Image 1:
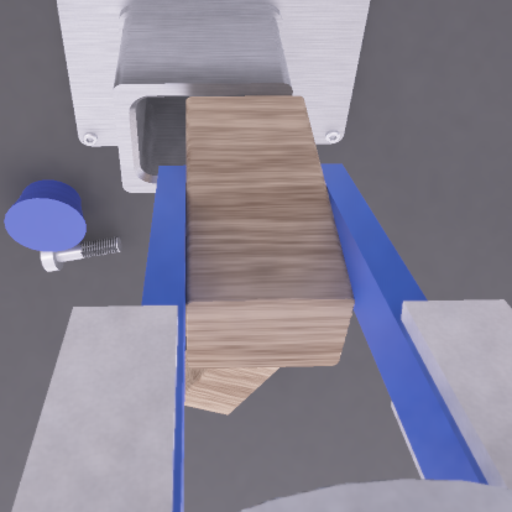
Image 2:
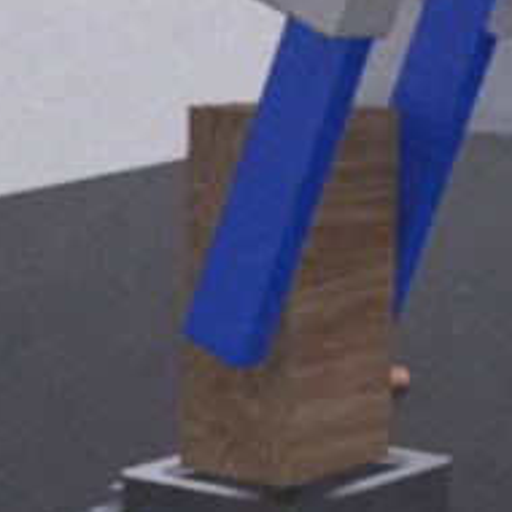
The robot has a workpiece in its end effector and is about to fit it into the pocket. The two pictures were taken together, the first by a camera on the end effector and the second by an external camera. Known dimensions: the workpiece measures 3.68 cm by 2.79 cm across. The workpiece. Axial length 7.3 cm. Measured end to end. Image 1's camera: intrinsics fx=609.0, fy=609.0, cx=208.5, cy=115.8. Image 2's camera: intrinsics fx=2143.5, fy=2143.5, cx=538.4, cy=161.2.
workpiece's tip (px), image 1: (243, 130)
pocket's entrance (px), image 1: (202, 141)
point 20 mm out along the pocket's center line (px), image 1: (204, 183)
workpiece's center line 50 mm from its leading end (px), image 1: (257, 254)
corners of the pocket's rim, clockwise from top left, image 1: (134, 100), (271, 99), (264, 178), (140, 179)
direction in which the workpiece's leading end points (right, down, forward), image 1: [-0.03, -0.62, 0.78]
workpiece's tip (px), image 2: (286, 461)
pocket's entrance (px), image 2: (290, 465)
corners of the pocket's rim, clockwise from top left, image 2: (159, 472), (287, 437), (416, 459), (294, 497)
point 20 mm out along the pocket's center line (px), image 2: (293, 373)
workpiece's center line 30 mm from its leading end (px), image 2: (290, 317)
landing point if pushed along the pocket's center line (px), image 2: (285, 482)
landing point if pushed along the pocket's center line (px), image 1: (242, 121)
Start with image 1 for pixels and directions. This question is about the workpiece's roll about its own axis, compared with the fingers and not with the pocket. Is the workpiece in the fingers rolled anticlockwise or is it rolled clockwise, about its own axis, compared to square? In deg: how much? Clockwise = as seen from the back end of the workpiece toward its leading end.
0°
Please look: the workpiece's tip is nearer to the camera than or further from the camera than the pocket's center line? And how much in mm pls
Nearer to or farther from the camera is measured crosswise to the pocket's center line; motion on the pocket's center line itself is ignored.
nearer, 7.5 mm
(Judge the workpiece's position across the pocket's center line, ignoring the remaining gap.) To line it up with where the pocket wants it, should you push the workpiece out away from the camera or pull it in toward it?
Push out
